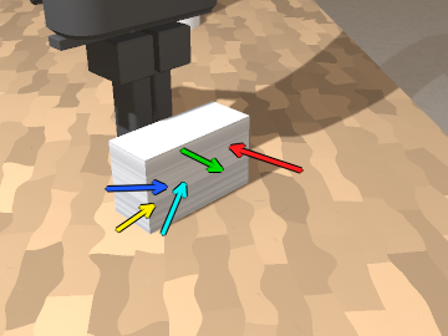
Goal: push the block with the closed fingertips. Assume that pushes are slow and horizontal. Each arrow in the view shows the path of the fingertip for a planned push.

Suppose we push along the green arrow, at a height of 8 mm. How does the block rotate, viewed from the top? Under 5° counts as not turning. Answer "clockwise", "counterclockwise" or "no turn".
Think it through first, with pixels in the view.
The push goes from (182, 150) to (220, 169).
In the view, it goes mostly right.
The center of mass is at (183, 163). Projected to the push's height, it's at (184, 185).
The push's line passes above the center of mass.
Pushing right, above the center of mass, turns it clockwise.
Answer: clockwise
